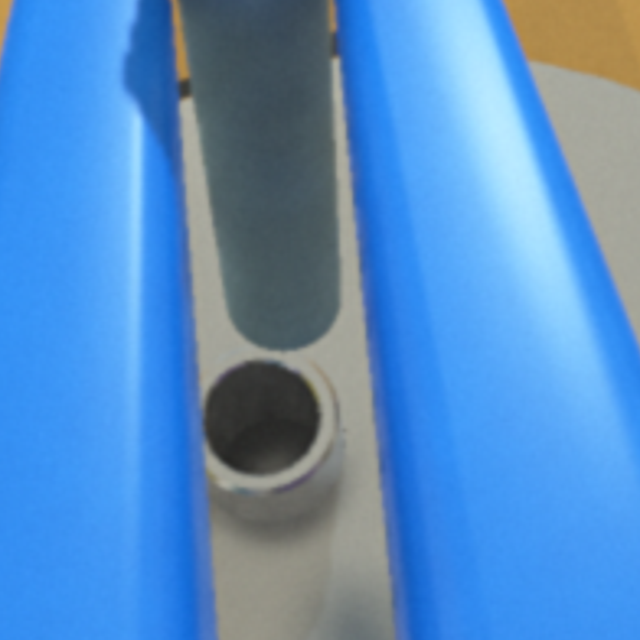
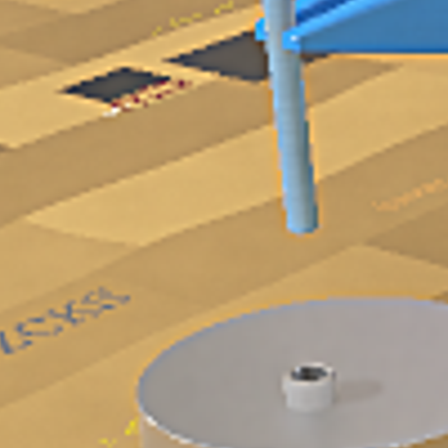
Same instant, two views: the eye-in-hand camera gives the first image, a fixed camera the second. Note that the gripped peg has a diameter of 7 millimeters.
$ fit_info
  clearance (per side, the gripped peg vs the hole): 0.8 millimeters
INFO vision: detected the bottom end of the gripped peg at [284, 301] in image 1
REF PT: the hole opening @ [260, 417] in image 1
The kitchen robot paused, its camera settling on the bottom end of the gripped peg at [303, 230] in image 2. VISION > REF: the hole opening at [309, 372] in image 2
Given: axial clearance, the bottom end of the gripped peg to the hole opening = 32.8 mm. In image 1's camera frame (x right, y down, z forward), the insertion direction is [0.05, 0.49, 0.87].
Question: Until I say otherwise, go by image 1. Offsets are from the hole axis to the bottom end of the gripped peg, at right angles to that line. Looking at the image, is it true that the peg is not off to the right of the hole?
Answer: No

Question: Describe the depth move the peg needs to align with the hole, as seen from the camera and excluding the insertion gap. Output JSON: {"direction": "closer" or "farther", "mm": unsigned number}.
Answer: {"direction": "farther", "mm": 5}

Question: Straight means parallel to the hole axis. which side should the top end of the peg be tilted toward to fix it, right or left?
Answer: left

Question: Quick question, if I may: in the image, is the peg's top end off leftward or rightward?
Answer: It is off 2° rightward.
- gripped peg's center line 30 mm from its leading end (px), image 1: [261, 79]
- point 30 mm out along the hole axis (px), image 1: [220, 263]
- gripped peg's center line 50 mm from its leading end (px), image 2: [280, 16]
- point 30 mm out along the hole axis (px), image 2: [298, 250]
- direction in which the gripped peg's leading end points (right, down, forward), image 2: [0.04, 0.94, 0.34]
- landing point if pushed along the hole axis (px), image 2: [315, 362]
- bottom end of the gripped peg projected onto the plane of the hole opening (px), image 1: [318, 465]

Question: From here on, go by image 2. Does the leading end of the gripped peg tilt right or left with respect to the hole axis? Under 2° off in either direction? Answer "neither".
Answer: neither

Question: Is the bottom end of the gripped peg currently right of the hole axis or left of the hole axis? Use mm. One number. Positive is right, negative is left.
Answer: 2
